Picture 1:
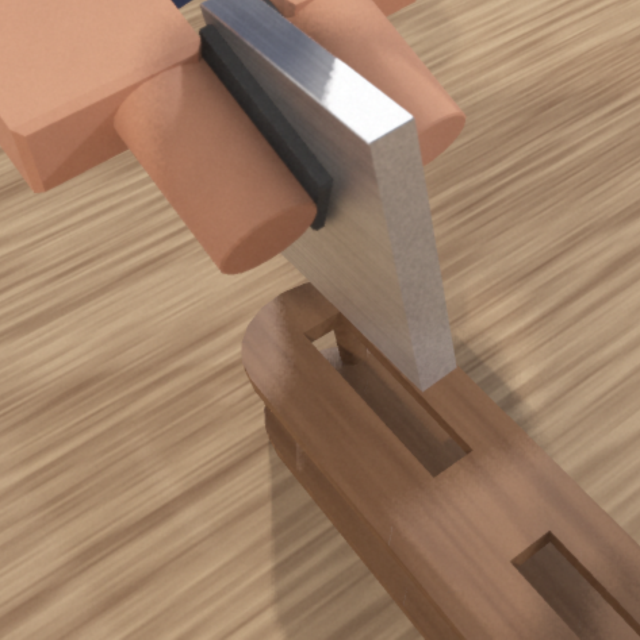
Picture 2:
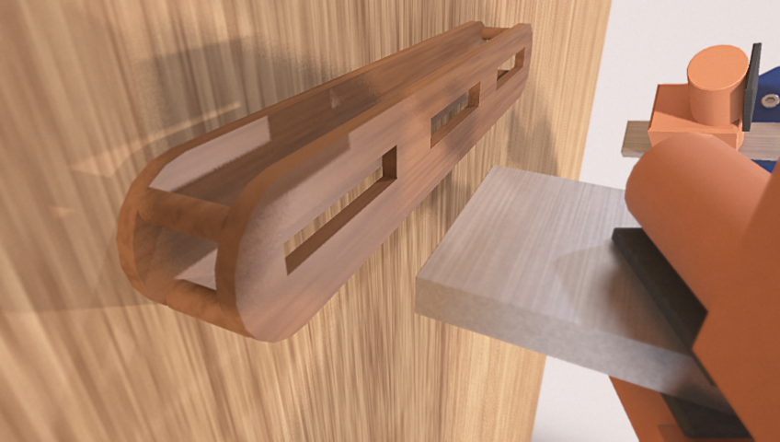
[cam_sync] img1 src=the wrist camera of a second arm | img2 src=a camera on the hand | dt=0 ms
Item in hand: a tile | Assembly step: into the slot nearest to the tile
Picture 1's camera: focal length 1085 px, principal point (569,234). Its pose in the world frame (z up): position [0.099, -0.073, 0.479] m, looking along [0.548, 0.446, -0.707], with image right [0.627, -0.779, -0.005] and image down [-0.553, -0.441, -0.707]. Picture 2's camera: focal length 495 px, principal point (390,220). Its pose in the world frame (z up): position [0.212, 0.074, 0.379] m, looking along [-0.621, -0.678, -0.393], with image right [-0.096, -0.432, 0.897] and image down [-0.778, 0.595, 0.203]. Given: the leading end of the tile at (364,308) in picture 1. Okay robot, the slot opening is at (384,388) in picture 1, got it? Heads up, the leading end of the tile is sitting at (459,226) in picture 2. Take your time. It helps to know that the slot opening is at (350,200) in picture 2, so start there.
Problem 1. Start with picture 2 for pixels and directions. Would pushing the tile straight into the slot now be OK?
Yes. It's lined up and straight, so guide it straight in.
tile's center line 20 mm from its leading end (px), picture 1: (340,214)
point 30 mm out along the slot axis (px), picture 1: (357,260)
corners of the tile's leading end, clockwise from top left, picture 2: (492,164), (489,193), (413,312), (415,276)
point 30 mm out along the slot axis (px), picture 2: (524,238)
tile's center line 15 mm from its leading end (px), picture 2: (557,250)
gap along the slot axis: 20 mm
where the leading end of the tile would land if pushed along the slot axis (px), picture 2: (349,203)
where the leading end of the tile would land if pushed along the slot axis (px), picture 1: (381,389)
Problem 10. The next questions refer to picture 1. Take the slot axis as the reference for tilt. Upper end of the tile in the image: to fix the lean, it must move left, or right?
right
